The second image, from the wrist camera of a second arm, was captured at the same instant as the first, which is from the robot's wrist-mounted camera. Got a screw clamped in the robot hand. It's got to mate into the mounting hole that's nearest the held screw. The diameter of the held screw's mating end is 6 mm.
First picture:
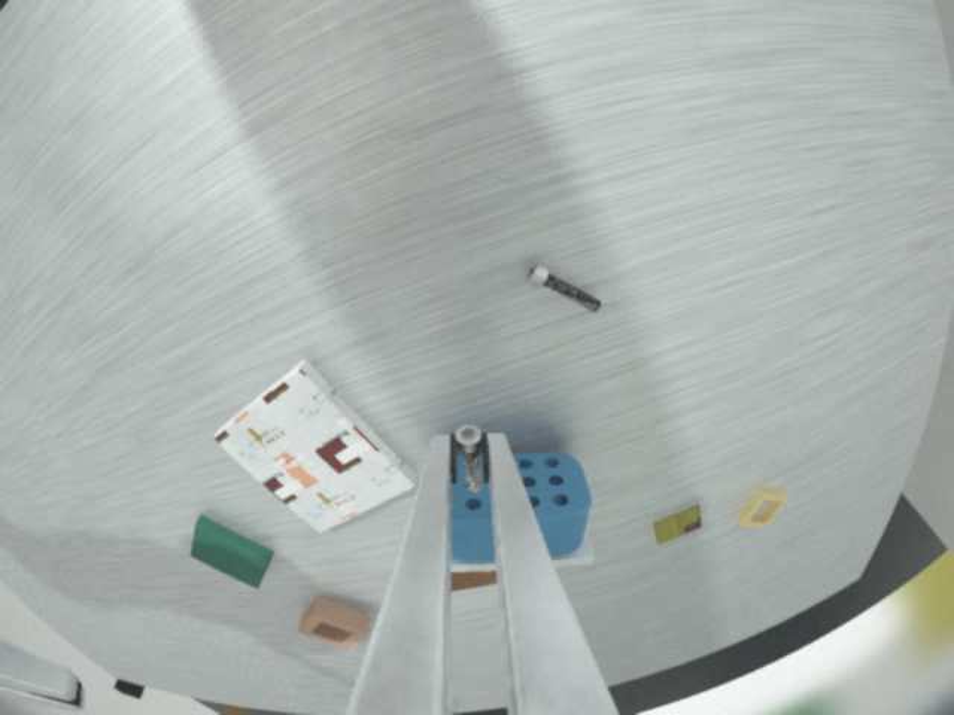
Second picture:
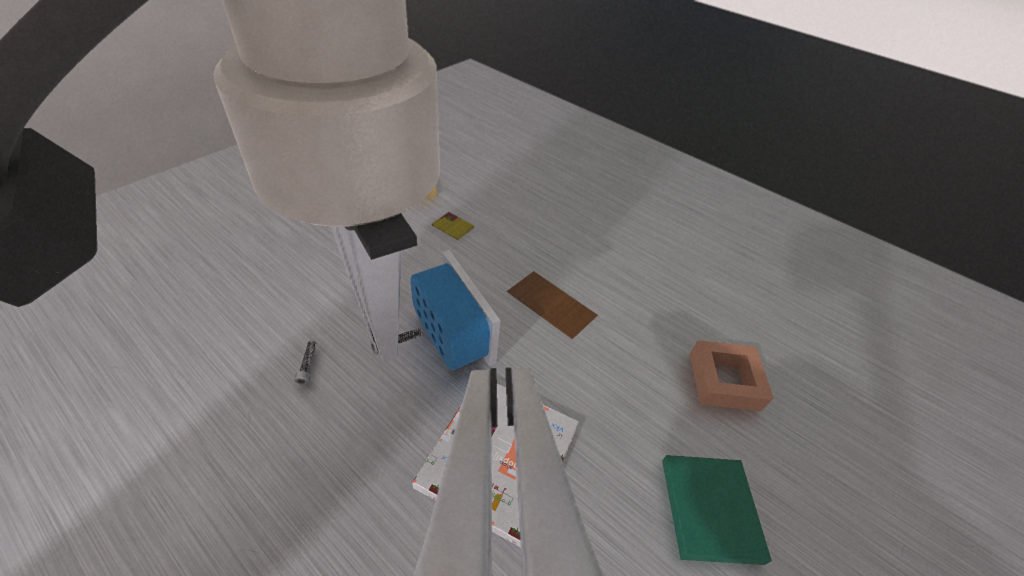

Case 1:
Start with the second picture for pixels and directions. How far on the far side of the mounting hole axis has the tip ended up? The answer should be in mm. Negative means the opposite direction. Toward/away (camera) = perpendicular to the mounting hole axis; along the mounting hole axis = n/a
-2

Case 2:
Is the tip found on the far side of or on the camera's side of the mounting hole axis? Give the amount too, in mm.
2 mm to the camera's side

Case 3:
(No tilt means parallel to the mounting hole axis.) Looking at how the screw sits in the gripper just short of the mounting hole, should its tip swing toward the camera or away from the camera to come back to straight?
Its tip should swing 9.9° toward the camera.

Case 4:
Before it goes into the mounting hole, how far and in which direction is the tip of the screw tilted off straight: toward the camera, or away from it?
9.9° away from the camera

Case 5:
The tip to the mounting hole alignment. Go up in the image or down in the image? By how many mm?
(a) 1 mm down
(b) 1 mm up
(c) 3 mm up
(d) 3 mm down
d

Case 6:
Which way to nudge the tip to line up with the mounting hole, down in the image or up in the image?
Down

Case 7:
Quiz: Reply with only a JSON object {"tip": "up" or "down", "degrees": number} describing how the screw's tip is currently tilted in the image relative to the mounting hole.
{"tip": "down", "degrees": 3.3}

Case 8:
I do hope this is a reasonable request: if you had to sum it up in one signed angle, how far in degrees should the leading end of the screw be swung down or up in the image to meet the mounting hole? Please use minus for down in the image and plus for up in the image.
+3.3°
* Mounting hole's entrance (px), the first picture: (473, 504)
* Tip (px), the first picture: (474, 486)
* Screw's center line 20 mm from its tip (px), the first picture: (470, 455)
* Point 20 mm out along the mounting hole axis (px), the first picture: (472, 469)
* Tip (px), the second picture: (420, 332)
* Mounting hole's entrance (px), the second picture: (440, 328)
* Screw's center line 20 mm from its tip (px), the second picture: (391, 341)
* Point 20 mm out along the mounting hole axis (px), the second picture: (411, 339)
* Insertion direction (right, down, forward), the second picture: [0.86, -0.33, 0.40]
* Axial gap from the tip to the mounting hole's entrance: 14 mm
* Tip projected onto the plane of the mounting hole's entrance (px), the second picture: (439, 324)
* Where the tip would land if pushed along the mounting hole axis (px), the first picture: (475, 509)

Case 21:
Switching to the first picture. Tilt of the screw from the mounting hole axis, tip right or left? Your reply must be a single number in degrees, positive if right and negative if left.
3.2

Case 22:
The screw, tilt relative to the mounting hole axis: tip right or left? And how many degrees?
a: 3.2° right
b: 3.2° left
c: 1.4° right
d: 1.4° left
a
